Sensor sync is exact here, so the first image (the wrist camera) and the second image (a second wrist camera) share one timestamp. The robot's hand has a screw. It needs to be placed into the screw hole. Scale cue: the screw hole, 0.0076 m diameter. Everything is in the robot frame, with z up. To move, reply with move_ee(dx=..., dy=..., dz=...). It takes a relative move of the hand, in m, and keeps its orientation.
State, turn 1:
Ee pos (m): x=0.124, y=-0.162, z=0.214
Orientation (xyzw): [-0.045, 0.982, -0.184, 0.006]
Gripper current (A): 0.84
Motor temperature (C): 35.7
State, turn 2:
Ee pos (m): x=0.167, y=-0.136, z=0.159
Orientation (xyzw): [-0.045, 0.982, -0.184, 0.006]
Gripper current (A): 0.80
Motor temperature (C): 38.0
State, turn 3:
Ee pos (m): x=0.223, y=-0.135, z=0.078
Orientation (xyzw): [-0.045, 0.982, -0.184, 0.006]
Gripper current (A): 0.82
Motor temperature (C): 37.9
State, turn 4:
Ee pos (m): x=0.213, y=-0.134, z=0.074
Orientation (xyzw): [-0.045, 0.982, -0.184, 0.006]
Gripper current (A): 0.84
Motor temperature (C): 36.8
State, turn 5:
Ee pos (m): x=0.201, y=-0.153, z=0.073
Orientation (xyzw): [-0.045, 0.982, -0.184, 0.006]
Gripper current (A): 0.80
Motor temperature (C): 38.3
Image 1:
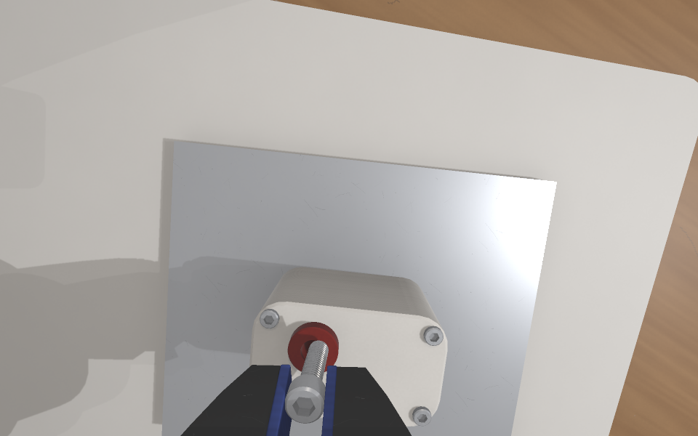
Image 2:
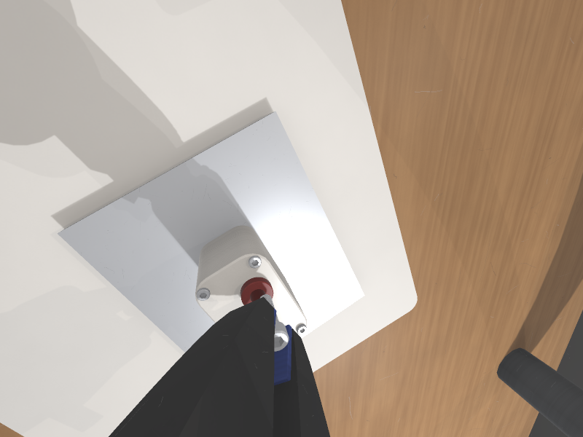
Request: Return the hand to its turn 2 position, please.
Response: move_ee(dx=-0.034, dy=0.017, dz=0.086)

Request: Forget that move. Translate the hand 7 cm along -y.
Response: move_ee(dx=0.000, dy=-0.070, dz=0.000)
